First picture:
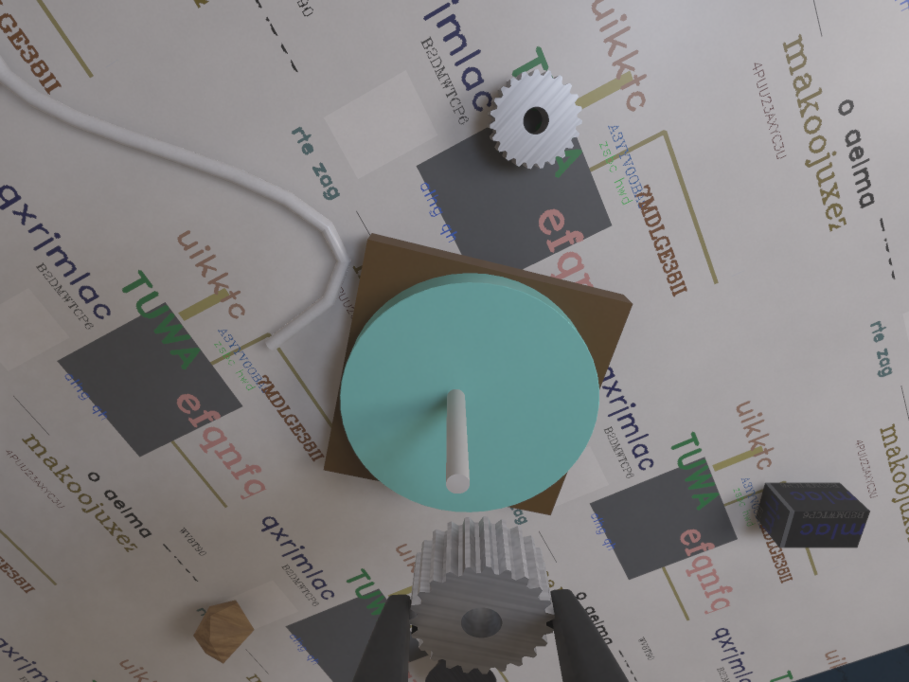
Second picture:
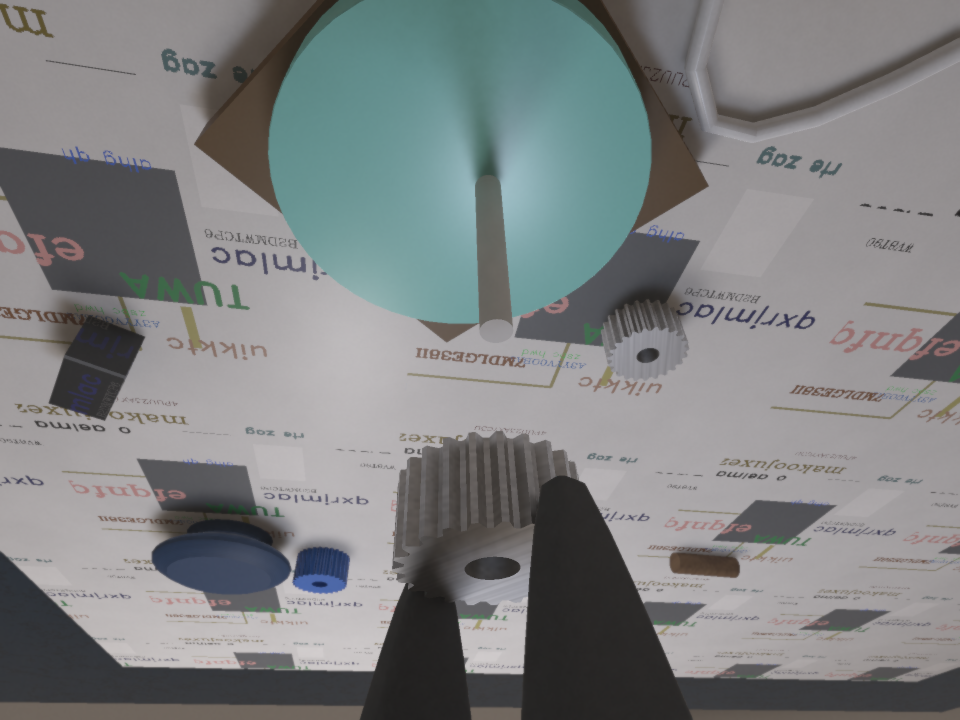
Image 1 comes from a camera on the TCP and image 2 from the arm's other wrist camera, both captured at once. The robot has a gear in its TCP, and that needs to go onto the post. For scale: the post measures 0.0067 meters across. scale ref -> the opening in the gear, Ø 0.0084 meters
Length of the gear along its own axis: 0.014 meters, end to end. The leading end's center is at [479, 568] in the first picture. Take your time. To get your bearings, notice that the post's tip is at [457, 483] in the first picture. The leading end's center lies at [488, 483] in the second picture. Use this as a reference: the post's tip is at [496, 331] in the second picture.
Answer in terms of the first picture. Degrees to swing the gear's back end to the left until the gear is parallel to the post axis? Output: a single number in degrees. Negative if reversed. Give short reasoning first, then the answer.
Leading end at [479, 568]
10 mm back along its center line: [480, 605]
If it were straight, that would be at [481, 605]
The difference has a component of 1.0 px to the left
At about 4.76 px/mm, that's 1.0 / 4.76 = 0.2 mm
Its back end leans asin(0.2 / 10) = 1° that way, so its leading end points to the right
Final answer: -1
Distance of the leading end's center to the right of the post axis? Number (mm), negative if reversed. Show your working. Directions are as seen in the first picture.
Leading end at [479, 568], post at [457, 483]
Gap along the axis ≈ 31.5 mm
Pushed straight on, it lands at [473, 483]
Its miss has a component of 16.0 px to the right
Scale that way ≈ 3.57 px/mm
Offset = 16.0 / 3.57 = 4.5 mm
Final answer: 4.5
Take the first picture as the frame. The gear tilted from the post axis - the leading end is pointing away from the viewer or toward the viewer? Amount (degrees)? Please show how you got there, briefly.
If it were straight, the gear would be seen about 45° from end-on
It's seen about 45° from end-on
Its back end leans 45 - 45 = 0°
Final answer: 0°
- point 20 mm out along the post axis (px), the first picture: [458, 533]
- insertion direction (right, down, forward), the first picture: [-0.01, -0.37, 0.93]
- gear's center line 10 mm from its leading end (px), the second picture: [491, 540]
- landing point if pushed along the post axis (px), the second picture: [483, 344]
